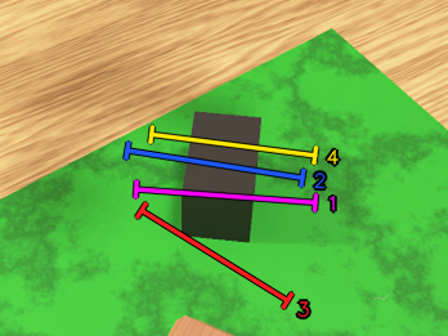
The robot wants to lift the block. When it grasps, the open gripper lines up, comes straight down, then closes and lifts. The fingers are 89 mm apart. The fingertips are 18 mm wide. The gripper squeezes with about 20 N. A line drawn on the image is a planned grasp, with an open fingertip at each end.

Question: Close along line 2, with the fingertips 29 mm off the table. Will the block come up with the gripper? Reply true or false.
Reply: true
